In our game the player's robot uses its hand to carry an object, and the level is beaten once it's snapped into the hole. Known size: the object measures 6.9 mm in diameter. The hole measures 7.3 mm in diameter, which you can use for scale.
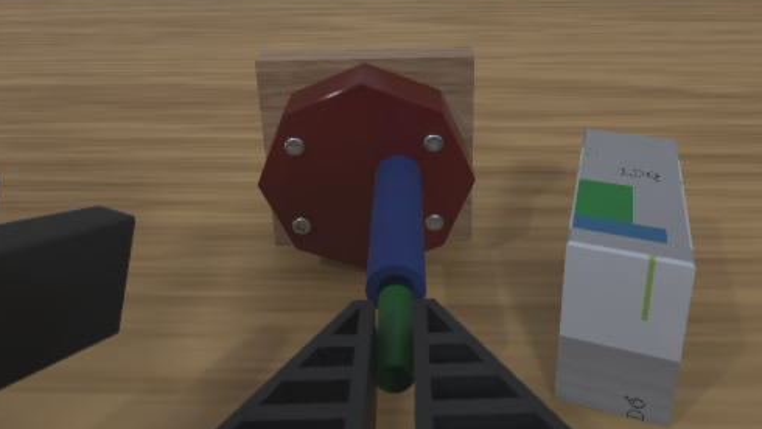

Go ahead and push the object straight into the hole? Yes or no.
Yes. It's lined up and straight, so slide it straight in.
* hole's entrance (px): (395, 290)
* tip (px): (395, 298)
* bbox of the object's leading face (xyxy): [378, 284, 413, 312]
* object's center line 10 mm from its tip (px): (395, 338)
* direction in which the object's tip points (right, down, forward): [-0.02, -0.34, 0.94]
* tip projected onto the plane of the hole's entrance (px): (395, 290)
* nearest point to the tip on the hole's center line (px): (395, 299)
